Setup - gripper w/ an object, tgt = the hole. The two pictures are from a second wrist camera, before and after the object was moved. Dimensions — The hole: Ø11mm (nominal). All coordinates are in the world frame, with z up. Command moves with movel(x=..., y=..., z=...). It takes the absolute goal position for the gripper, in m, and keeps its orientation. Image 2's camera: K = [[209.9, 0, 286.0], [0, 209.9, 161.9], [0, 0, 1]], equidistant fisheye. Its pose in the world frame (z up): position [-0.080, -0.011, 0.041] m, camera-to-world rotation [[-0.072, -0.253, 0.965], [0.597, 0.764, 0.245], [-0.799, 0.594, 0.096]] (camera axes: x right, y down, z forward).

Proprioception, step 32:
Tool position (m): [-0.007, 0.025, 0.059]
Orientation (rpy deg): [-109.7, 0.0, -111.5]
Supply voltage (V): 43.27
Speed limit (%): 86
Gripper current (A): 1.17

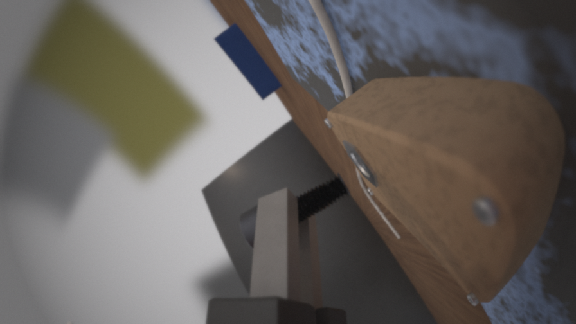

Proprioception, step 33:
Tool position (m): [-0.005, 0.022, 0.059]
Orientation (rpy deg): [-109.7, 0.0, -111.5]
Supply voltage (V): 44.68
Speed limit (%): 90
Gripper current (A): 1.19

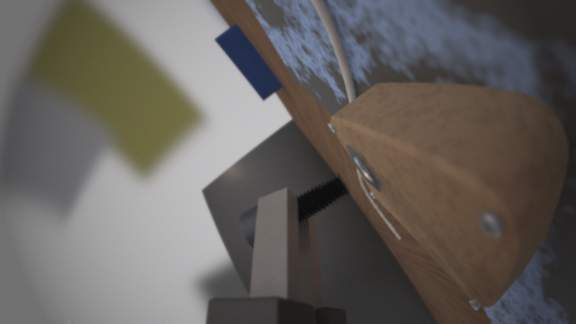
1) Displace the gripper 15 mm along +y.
movel(x=-0.005, y=0.037, z=0.059)
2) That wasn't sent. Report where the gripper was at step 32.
[-0.007, 0.025, 0.059]
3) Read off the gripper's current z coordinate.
0.059 m
